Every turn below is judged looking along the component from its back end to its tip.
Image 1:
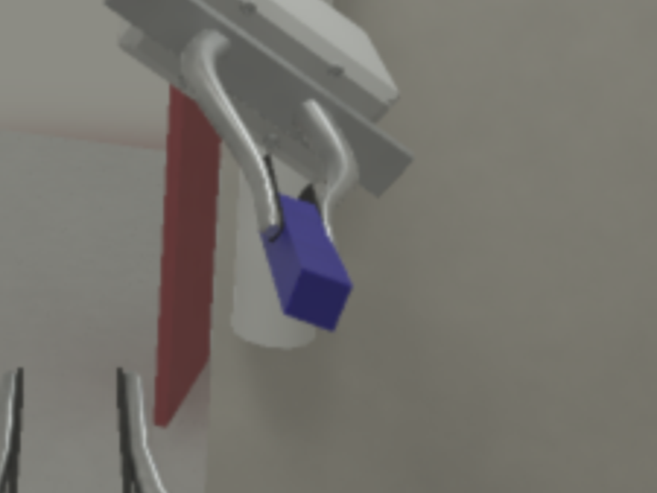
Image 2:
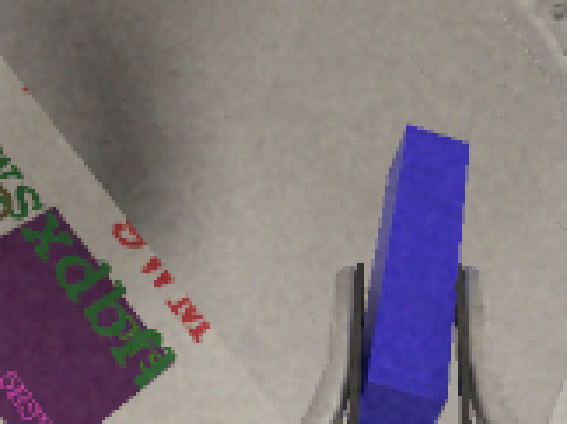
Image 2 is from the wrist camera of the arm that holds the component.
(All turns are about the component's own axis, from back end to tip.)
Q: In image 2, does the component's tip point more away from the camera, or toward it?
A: away
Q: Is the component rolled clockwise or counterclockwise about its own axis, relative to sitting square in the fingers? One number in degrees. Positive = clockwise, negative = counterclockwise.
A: 17
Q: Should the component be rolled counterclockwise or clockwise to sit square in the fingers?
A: counterclockwise
